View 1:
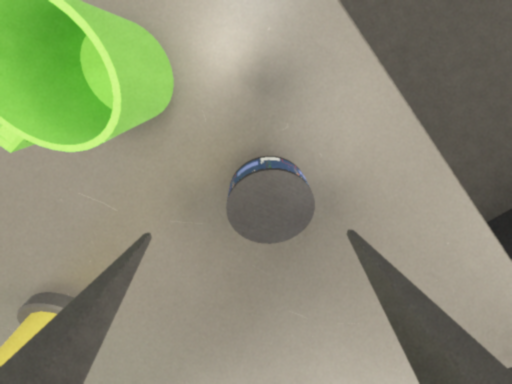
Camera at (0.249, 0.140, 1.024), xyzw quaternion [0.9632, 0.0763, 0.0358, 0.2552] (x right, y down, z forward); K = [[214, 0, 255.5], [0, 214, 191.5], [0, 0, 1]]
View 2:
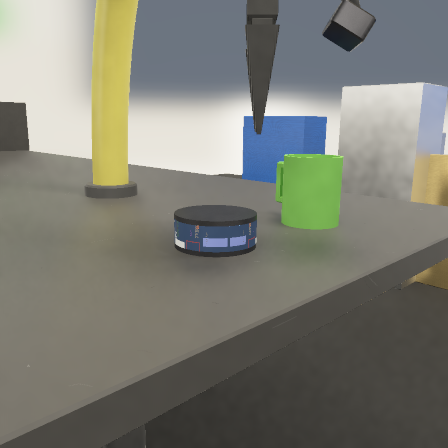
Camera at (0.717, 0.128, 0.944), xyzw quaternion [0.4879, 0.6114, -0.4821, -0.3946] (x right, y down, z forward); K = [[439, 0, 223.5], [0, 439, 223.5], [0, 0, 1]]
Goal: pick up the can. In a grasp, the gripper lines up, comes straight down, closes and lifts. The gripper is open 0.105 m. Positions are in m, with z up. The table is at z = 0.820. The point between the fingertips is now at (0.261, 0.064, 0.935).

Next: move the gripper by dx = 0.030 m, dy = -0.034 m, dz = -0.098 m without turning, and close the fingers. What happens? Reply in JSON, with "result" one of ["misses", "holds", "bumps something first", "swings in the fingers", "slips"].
{"result": "holds"}

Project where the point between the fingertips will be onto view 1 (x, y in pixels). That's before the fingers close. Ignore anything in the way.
(273, 198)

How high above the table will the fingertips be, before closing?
0.017 m

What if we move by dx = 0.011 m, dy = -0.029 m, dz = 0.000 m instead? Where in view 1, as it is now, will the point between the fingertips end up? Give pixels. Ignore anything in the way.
(261, 272)

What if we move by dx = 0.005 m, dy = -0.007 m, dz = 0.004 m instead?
(257, 249)
